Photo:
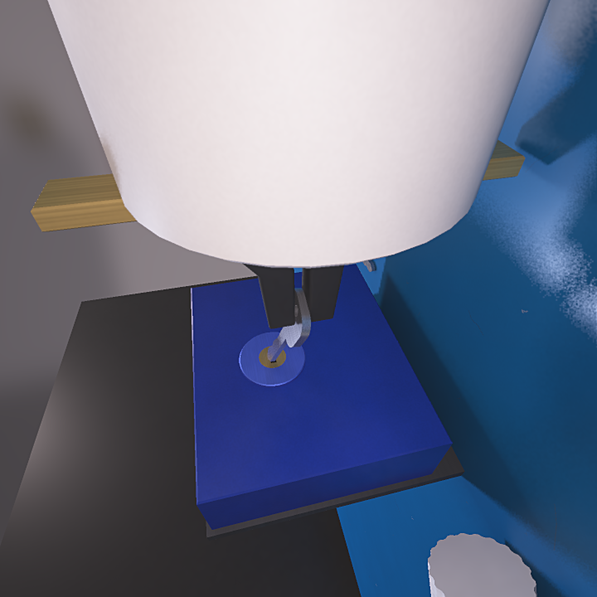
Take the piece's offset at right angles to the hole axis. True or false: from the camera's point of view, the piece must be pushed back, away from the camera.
True

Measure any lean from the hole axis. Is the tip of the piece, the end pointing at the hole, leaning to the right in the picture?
No

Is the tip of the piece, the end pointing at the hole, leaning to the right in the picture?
No

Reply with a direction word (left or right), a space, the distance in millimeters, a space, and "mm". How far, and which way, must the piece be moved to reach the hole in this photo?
right 1 mm

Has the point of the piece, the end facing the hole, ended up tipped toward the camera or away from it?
Away from it

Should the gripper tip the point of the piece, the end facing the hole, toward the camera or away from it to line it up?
Toward the camera

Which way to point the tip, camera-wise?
Toward the camera.
